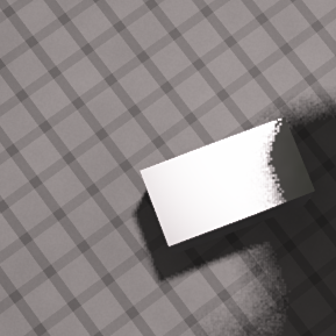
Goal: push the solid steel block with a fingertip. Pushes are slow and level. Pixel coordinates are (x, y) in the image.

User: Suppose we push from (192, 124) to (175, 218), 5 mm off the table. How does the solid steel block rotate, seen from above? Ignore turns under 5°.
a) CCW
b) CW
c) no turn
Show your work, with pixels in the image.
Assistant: In the image, it goes mostly down.
The center of mass is at (226, 188).
The push's line passes left of the center of mass.
Pushing down, left of the center of mass, turns it counterclockwise.
Answer: a
